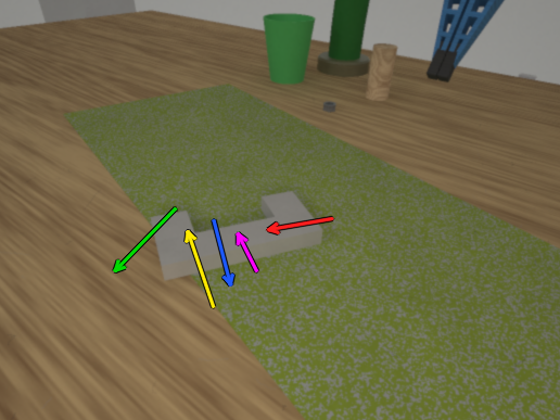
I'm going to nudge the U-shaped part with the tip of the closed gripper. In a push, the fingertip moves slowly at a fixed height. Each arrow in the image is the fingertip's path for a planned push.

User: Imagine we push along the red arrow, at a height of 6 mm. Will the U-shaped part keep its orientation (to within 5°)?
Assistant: Yes
